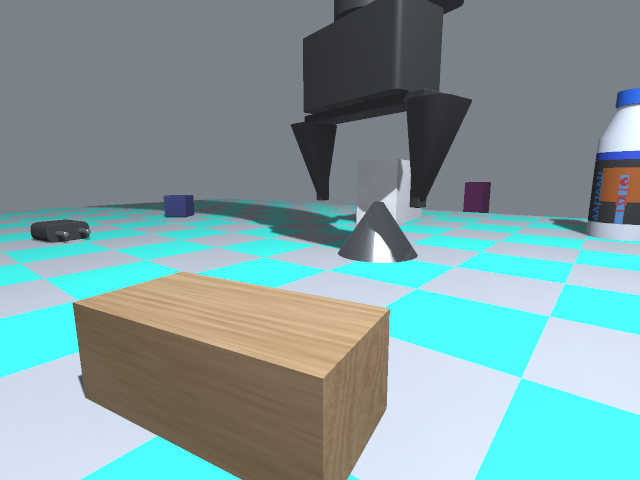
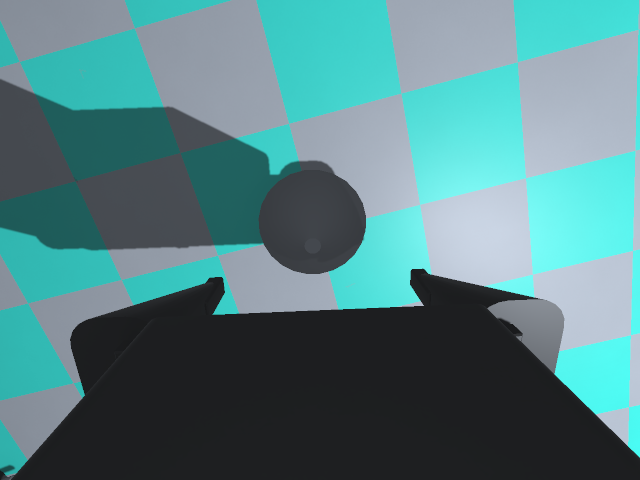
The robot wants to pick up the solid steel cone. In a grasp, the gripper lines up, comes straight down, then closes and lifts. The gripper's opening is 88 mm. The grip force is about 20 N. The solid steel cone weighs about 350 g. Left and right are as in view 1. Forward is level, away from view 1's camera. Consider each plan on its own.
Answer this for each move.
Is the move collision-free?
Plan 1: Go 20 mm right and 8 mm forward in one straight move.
Yes
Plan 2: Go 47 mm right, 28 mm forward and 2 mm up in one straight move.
Yes
